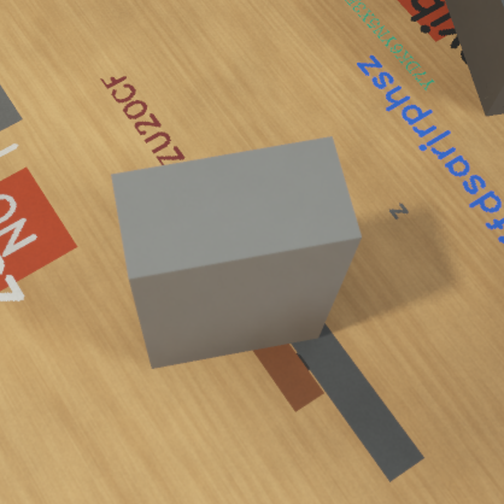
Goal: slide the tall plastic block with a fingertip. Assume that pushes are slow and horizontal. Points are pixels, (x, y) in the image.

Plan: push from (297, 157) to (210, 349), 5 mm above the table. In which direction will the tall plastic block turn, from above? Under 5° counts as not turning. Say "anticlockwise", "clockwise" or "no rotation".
clockwise
